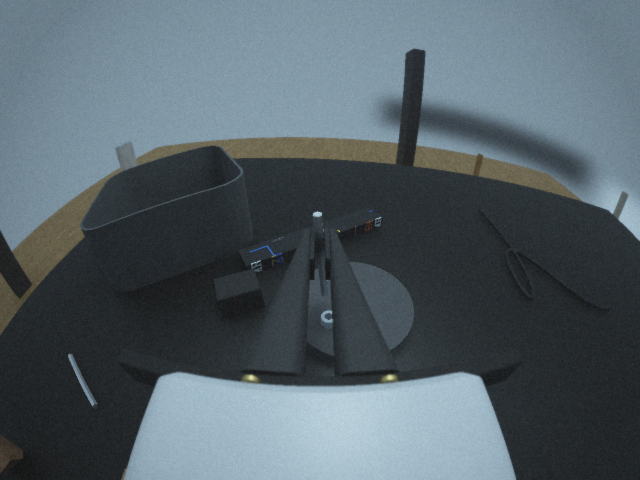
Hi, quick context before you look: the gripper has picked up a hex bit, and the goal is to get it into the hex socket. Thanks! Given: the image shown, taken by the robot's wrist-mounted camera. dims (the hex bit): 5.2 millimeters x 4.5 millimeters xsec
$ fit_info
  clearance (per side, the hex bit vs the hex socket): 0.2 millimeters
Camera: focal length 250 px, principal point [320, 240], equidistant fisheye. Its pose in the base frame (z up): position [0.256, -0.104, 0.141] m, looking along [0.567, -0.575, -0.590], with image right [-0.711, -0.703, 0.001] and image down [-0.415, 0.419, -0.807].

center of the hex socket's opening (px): [328, 316]
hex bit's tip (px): [324, 293]
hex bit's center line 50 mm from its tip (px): [318, 227]
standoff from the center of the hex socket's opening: 4.9 mm
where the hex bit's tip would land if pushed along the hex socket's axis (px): [324, 298]
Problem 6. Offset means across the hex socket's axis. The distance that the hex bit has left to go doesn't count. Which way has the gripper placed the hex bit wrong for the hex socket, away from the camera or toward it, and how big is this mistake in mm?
Away from the camera, 14.2 mm.
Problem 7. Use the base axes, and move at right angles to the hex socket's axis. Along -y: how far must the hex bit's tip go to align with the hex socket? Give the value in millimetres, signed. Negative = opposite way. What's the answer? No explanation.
-8.6
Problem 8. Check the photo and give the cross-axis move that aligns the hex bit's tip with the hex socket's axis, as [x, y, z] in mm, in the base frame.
[-11.7, 8.6, 0.0]
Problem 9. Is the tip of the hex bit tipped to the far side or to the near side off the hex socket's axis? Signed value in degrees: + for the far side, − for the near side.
0
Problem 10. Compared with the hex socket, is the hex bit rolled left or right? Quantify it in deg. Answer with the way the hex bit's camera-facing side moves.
Unclear from this view: somewhere between 6° left and 29° right. I'd look again from closer, or from another side.
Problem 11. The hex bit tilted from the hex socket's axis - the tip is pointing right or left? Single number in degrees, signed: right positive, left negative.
4
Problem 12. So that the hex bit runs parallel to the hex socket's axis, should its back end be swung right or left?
right
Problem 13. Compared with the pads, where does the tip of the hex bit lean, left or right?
right
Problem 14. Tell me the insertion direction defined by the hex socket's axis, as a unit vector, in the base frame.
[0.00, 0.00, -1.00]
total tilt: 4°
